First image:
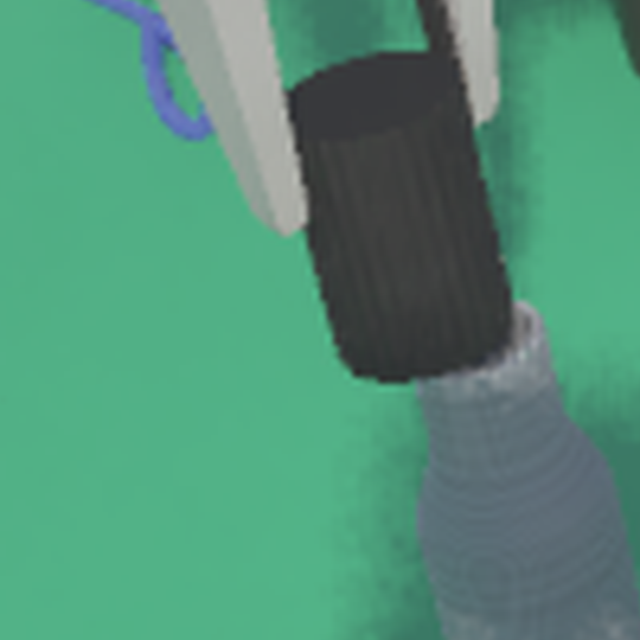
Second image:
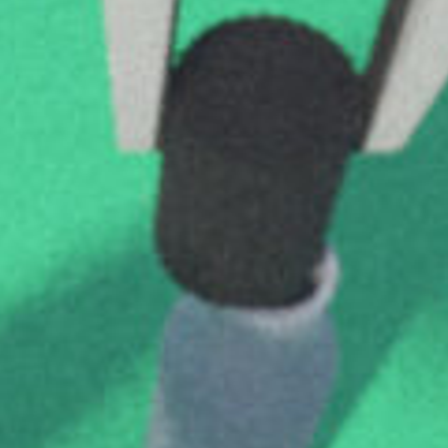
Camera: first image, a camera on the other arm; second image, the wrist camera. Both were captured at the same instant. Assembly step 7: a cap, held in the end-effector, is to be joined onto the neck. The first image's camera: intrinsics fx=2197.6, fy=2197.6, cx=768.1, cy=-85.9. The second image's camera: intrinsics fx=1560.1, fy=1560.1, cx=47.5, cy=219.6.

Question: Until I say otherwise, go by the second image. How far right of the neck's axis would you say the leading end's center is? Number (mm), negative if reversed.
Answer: -5.0
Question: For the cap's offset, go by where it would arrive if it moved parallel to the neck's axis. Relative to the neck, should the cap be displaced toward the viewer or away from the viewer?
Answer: Toward the viewer
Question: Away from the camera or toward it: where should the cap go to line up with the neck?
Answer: Toward it
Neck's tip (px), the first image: [475, 335]
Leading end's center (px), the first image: [426, 330]
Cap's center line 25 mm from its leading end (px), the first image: [376, 134]
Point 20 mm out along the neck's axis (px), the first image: [438, 181]
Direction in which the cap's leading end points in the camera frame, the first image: [0.15, 0.91, 0.39]
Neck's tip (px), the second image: [273, 263]
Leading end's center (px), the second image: [236, 235]
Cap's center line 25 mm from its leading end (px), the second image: [261, 117]
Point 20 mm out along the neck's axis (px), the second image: [297, 174]
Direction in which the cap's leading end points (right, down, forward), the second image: [0.00, 0.51, 0.86]
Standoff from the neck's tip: 2.6 mm
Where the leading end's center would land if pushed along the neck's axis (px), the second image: [234, 246]
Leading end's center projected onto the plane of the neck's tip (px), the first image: [431, 349]
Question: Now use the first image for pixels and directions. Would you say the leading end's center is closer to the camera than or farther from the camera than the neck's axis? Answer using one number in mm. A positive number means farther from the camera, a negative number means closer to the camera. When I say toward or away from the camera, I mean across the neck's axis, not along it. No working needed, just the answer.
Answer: -0.4
